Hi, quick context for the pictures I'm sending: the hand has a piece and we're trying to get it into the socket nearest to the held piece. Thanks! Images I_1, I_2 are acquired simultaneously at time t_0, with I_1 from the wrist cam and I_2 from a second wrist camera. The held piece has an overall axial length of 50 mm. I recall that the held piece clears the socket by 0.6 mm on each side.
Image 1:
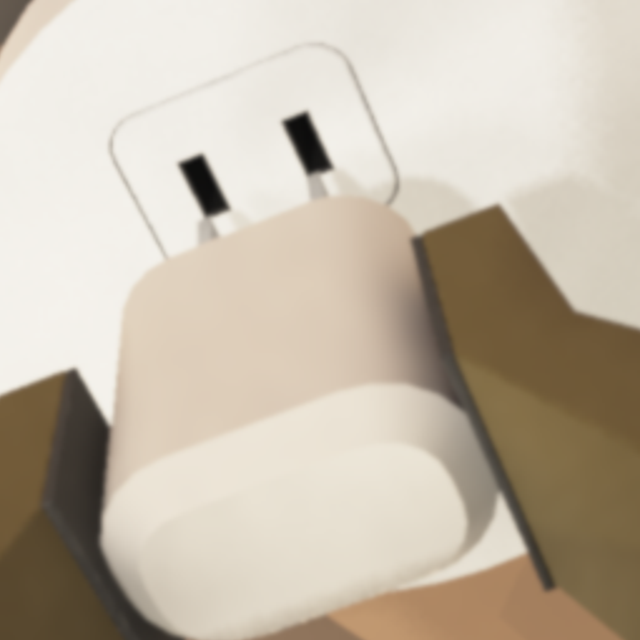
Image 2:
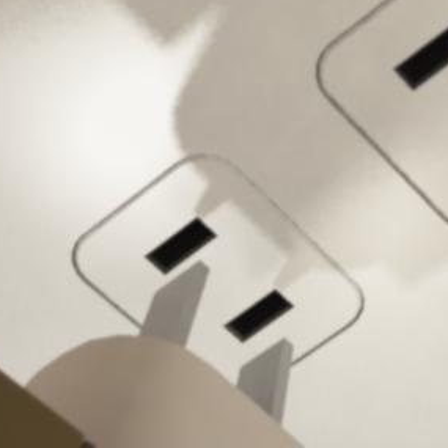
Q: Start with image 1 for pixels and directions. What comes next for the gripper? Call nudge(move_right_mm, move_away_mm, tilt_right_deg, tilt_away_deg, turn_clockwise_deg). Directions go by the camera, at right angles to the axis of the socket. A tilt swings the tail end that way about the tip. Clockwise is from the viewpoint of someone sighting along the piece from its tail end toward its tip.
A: nudge(-1.0, -2.5, 0, 1, 0)
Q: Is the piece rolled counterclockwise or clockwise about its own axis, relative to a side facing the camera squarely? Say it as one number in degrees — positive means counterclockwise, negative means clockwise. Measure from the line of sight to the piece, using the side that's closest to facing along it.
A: 18
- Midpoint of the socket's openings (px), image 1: (255, 166)
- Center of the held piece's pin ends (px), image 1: (269, 218)
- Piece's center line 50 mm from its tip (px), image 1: (302, 542)
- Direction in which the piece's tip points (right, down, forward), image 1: [-0.03, -0.41, 0.91]
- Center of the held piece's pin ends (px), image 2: (226, 316)
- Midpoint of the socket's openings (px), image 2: (220, 282)
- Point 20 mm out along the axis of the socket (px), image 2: (182, 431)
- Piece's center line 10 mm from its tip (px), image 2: (205, 394)
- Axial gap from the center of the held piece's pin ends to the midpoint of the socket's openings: 7.5 mm
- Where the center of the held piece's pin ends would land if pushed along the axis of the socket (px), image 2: (237, 268)
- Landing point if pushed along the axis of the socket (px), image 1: (265, 185)
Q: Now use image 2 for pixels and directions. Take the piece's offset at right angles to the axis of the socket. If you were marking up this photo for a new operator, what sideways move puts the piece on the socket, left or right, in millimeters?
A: Left, 1.5 mm
